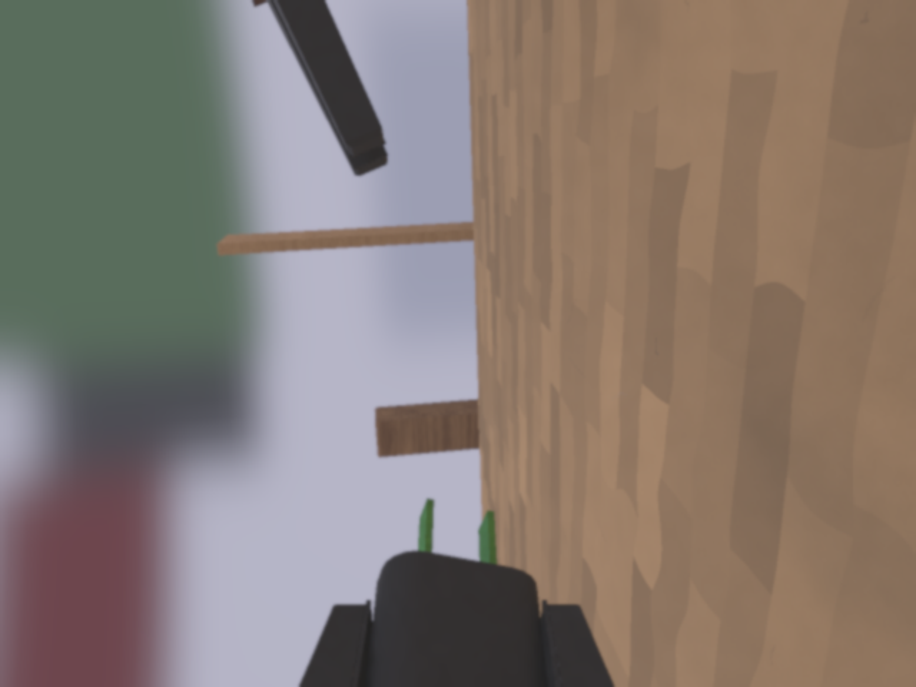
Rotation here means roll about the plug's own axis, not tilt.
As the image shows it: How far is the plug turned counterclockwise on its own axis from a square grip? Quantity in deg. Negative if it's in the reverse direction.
-16
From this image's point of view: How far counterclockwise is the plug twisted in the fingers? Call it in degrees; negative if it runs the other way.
-16
